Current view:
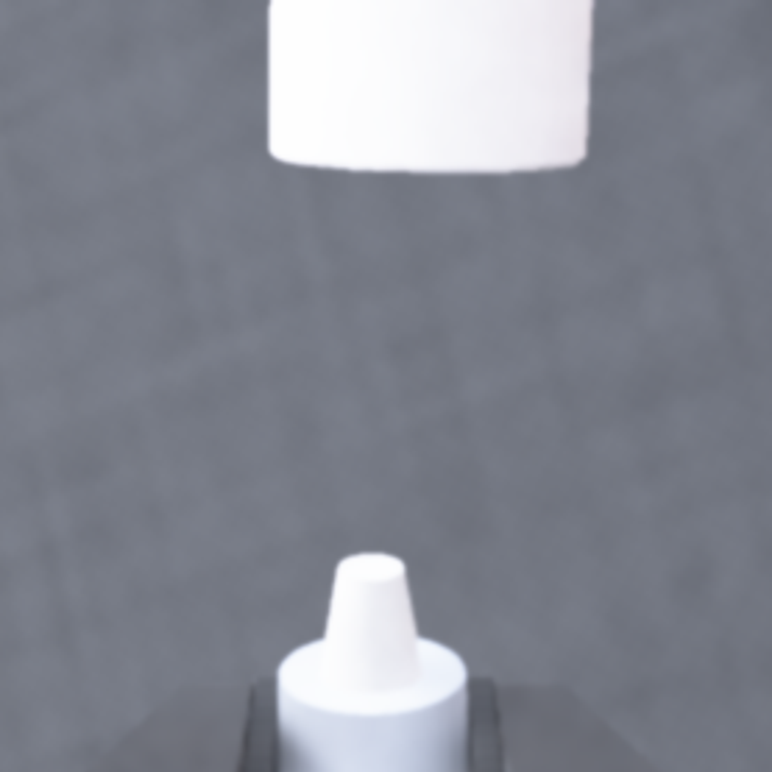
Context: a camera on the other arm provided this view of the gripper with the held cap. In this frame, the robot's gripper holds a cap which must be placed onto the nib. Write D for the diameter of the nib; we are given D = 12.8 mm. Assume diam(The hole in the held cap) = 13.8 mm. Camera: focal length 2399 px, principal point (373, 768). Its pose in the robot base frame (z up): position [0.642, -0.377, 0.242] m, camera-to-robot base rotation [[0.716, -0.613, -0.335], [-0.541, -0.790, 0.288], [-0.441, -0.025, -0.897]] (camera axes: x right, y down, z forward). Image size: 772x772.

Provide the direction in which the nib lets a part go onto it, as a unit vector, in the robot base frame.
[-0.69, -0.57, -0.44]
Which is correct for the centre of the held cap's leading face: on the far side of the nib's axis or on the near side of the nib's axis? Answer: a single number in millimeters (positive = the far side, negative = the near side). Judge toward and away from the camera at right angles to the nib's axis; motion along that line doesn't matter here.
-3
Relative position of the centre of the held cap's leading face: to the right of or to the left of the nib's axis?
Right
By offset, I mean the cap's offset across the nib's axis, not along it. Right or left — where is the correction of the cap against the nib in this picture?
Left
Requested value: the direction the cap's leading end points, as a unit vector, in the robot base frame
[-0.70, -0.65, -0.31]
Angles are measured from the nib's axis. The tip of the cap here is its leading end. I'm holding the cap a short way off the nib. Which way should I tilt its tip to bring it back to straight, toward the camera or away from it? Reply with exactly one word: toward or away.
away
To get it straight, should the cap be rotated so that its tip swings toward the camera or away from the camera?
Away from the camera
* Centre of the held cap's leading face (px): (428, 158)
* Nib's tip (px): (370, 567)
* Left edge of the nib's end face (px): (339, 567)
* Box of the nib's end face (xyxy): [339, 555, 402, 579]
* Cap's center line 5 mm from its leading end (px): (430, 62)
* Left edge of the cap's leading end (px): (272, 155)
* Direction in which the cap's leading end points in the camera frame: [-0.02, 0.95, 0.32]
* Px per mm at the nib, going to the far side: 6.4
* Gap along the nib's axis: 25 mm
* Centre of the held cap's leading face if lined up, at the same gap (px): (365, 146)
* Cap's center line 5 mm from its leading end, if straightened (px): (428, 64)
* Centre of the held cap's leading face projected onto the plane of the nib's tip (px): (428, 586)
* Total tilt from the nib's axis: 9°
